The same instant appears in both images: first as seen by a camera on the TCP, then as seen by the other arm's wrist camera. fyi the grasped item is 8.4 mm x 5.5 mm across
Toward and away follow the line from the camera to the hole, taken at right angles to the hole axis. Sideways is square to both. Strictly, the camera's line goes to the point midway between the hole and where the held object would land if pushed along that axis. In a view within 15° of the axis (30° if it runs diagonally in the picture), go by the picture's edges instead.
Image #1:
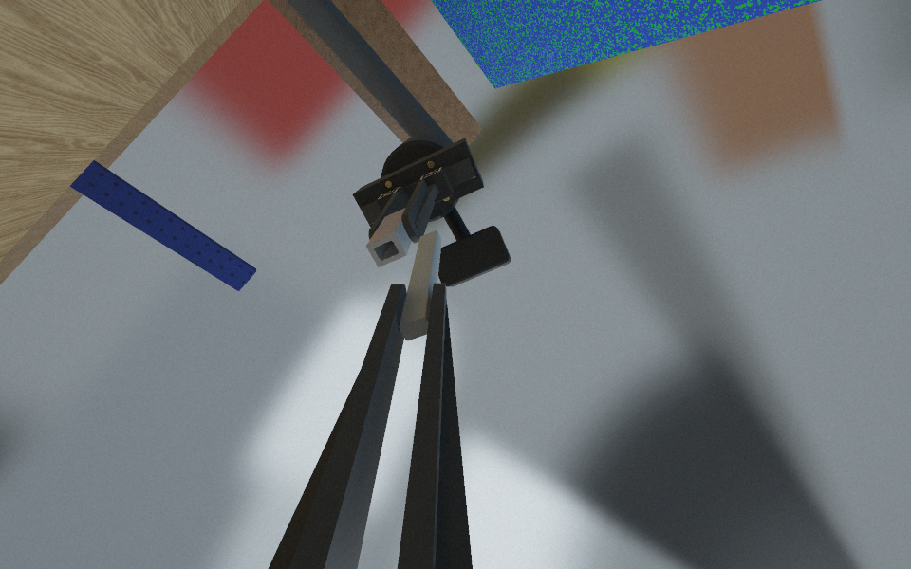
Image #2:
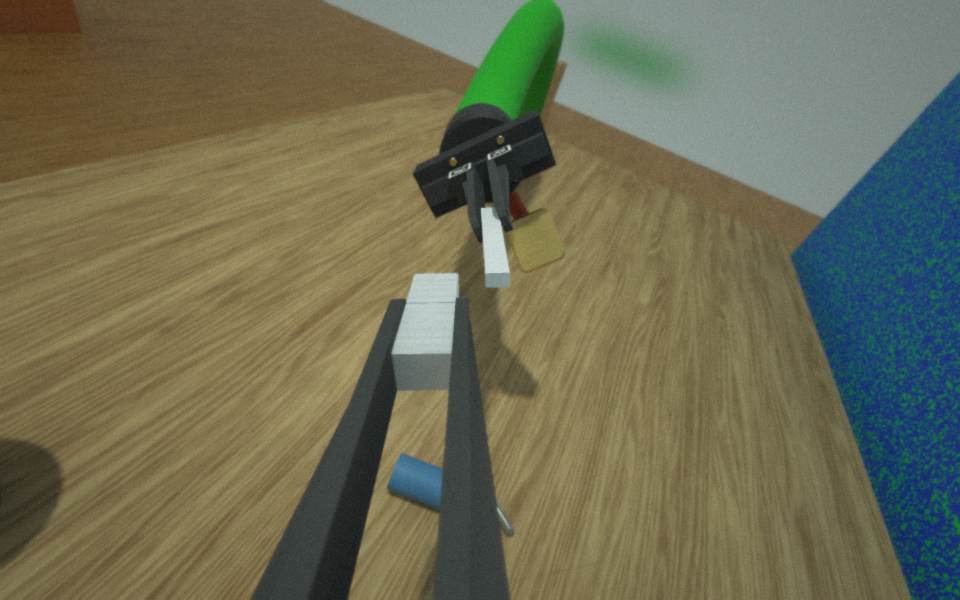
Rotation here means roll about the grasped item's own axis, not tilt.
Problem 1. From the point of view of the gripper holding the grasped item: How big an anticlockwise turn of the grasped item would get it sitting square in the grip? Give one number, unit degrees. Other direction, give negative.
-22.0
